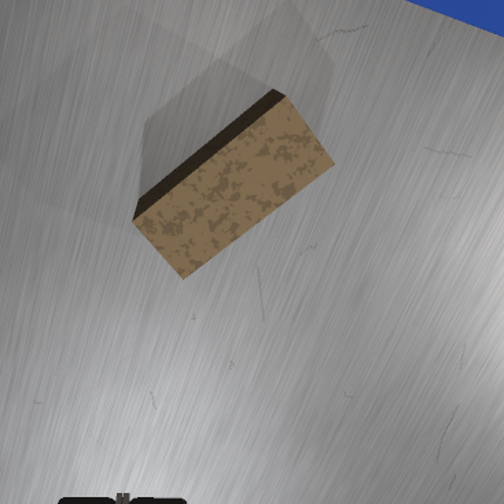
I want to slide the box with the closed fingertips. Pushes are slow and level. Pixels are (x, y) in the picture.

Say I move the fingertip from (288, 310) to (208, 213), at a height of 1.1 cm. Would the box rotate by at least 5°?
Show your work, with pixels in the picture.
In the picture, it goes mostly up.
The center of mass is at (228, 183).
The push's line passes left of the center of mass.
Pushing up, left of the center of mass, turns it clockwise.
Answer: Yes
